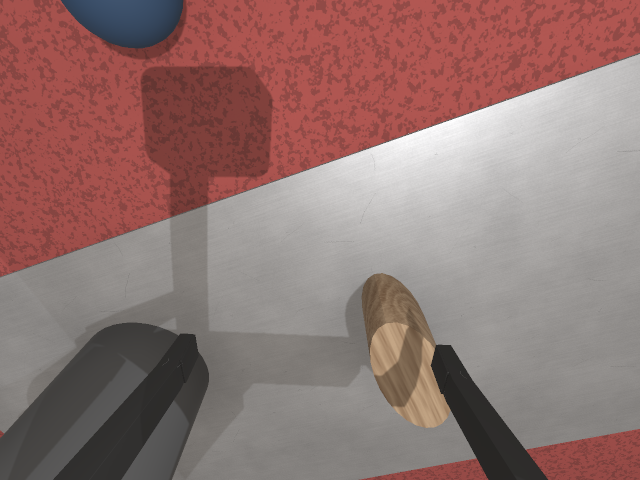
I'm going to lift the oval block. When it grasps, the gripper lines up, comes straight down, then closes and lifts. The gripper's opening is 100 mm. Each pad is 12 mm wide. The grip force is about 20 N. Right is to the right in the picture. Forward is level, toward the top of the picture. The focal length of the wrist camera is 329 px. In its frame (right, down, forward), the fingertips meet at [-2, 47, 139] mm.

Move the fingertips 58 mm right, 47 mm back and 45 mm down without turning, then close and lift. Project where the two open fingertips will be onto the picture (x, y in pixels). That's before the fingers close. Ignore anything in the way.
[331, 351] and [495, 359]

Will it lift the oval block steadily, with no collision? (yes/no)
yes
